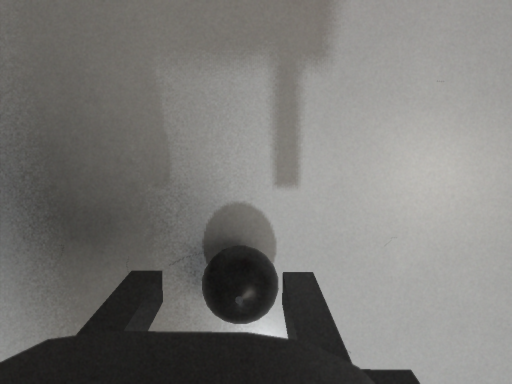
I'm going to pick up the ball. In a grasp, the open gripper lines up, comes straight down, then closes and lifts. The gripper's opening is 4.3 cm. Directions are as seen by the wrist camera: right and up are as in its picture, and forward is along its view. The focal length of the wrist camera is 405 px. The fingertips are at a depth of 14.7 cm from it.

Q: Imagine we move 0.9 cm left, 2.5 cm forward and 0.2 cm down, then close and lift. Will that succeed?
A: No

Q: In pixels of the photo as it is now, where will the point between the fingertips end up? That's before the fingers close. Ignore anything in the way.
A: (206, 276)

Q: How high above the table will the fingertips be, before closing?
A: 2.1 cm

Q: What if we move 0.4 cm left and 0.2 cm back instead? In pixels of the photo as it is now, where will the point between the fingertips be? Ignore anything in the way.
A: (211, 286)

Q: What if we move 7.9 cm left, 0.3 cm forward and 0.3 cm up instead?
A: (13, 274)
